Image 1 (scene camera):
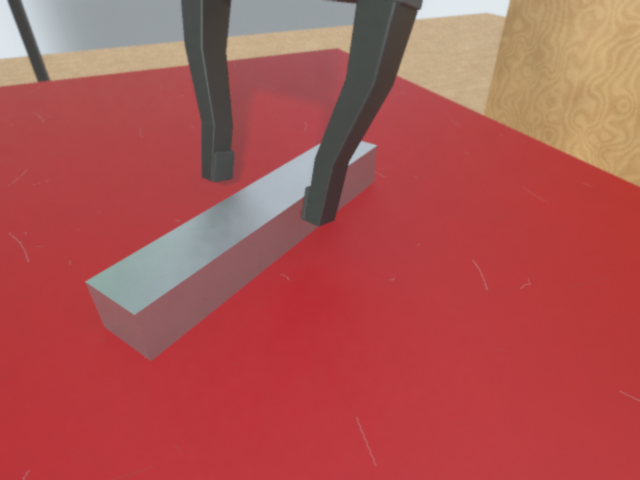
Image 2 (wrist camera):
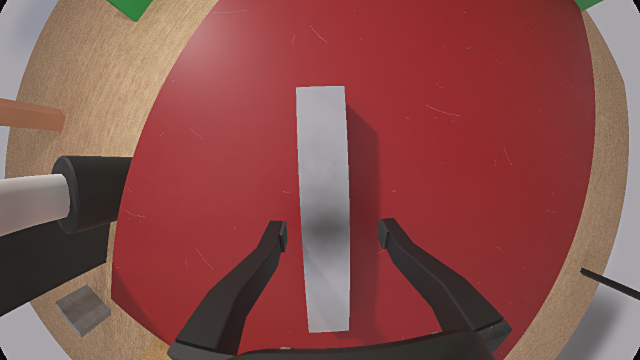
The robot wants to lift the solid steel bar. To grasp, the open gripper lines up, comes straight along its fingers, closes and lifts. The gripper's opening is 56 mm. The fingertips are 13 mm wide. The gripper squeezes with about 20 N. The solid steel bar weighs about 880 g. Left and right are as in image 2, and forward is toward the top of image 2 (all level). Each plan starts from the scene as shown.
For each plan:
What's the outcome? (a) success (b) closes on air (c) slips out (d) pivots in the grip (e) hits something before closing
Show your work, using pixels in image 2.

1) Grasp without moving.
Open fingertips: [287, 229] and [377, 227]
Their height above the table: 21 mm
Way in: clear.
The fingers overlap it by 5 mm from their tips.
Width at the pads: 28 mm
Once gripped, the pads press on it head-on.
Weight: about 880 g
Center of mass: [324, 220]
The pads can hold that.
Answer: a

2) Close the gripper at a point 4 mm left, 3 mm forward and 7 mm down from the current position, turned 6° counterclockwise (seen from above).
Open fingertips: [283, 226] and [369, 216]
Their height above the table: 14 mm
Way in: clear.
The fingers overlap it by 12 mm from their tips.
Width at the pads: 29 mm
Once gripped, the pads press on it head-on.
Weight: about 880 g
Center of mass: [324, 220]
The pads can hold that.
Answer: a

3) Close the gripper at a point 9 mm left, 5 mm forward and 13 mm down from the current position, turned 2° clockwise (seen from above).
Open fingertips: [276, 215] and [360, 217]
Their height above the table: 8 mm
Way in: clear.
The fingers overlap it by 18 mm from their tips.
Width at the pads: 29 mm
Once gripped, the pads press on it head-on.
Weight: about 880 g
Center of mass: [324, 220]
The pads can hold that.
Answer: a

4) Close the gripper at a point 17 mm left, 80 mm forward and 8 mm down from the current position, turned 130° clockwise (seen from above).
Open fingertips: [277, 135] and [332, 71]
Their height above the table: 13 mm
Way in: clear.
The fingers overlap it by 12 mm from their tips.
They meet a corner or a slope.
That's too steep for friction to hold.
Answer: c

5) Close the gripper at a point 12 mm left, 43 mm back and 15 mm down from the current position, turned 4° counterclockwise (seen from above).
Open fingertips: [275, 281] and [351, 276]
Their height above the table: 5 mm
Way in: clear.
The fingers overlap it by 21 mm from their tips.
Width at the pads: 29 mm
Once gripped, the pads press on it about 5° from head-on.
Weight: about 880 g
Center of mass: [324, 220]
That's more twist than the pads can resist.
Answer: d

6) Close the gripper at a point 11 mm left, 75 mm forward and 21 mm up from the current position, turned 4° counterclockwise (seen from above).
Open fingertips: [260, 99] and [368, 92]
Their height above the table: 41 mm
Way in: clear.
Between the pads: nothing. They close 16 mm short of it.
Answer: b
